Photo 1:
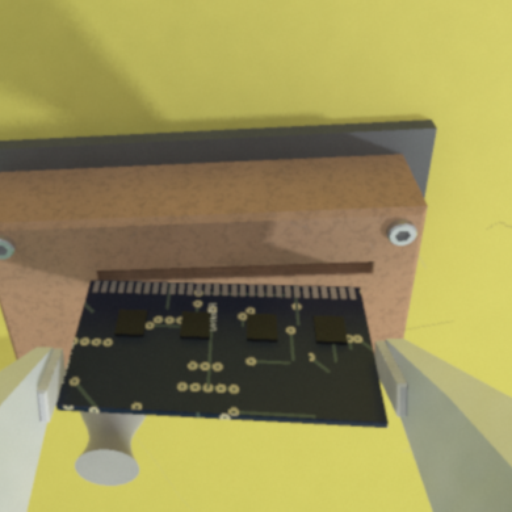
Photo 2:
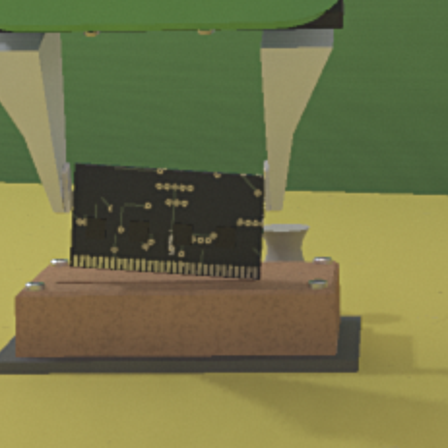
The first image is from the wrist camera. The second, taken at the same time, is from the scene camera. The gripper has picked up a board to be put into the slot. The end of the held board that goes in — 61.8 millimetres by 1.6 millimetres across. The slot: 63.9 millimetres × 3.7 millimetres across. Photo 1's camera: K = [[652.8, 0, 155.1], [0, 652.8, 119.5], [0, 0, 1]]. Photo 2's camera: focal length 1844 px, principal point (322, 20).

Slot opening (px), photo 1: (233, 272)
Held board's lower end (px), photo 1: (221, 285)
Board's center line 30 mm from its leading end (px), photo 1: (217, 398)
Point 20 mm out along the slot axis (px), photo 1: (239, 343)
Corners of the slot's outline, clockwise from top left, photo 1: (96, 271), (373, 262), (372, 273), (98, 282)
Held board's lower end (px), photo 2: (164, 273)
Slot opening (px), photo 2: (155, 281)
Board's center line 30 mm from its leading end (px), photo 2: (169, 181)
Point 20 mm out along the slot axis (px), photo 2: (154, 220)
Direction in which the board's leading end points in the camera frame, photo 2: [-0.06, 1.00, 0.08]
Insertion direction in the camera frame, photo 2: [0.01, 1.00, 0.04]
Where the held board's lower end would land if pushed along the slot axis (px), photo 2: (165, 280)
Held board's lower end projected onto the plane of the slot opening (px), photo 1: (221, 277)

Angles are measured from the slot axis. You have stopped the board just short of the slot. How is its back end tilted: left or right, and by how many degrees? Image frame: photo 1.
Left, 4°

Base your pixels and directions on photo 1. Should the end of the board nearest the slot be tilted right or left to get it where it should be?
left

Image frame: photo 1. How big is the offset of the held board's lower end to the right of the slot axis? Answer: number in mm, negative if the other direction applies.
-2.9

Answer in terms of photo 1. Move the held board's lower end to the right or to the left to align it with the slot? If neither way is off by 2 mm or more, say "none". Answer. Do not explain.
Right

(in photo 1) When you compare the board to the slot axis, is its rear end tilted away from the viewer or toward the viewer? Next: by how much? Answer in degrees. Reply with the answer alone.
Toward, 2°

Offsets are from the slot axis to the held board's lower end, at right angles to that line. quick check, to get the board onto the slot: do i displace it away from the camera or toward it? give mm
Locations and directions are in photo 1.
toward the camera, 1.2 mm
